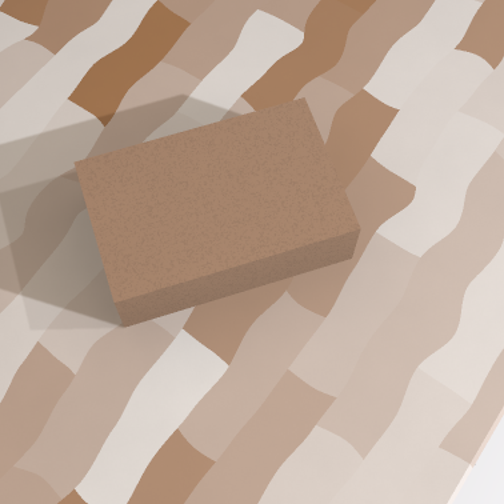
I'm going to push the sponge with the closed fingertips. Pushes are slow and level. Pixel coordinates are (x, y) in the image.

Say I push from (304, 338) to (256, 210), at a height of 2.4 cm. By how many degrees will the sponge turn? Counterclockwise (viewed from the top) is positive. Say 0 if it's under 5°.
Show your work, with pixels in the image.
In the image, it goes mostly up.
The center of mass is at (215, 211). Projected to the push's height, it's at (214, 200).
The push's line passes right of the center of mass.
Pushing up, right of the center of mass, turns it counterclockwise.
Answer: 21
